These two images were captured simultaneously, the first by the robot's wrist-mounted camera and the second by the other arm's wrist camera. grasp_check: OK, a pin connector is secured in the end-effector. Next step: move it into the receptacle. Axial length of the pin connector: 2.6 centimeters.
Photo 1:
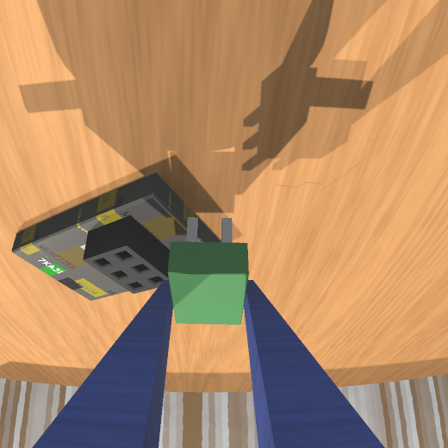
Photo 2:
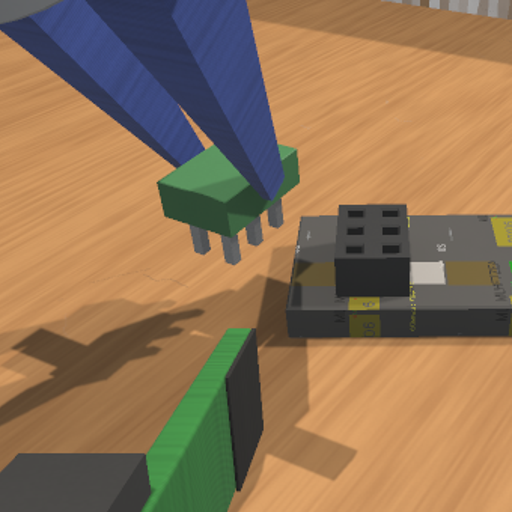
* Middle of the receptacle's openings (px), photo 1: (130, 272)
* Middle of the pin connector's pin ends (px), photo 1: (209, 240)
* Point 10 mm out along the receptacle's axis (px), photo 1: (128, 292)
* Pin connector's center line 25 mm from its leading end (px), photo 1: (208, 298)
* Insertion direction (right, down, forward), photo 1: [-0.01, -0.81, 0.58]
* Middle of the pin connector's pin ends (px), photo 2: (240, 237)
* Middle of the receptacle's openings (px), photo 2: (372, 229)
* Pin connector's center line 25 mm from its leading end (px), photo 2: (229, 168)
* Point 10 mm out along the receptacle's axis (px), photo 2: (372, 202)
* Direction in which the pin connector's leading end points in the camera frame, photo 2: [-0.01, 0.74, 0.67]
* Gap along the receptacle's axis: 1.0 mm
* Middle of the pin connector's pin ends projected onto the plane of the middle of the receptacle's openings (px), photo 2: (240, 240)
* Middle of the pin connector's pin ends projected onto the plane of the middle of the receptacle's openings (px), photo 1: (209, 238)
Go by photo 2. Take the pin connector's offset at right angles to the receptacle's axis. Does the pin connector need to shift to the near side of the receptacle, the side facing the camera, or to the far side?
far
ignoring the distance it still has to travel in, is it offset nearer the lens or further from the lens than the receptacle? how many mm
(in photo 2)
nearer the lens, 1.7 mm
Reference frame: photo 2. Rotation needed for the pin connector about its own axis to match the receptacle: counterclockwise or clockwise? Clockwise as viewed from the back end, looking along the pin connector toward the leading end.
Counterclockwise
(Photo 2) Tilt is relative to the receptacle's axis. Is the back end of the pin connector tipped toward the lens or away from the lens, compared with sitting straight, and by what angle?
Toward the lens, 3°
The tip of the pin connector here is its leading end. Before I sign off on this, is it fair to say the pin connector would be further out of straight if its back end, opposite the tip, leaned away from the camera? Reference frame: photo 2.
No
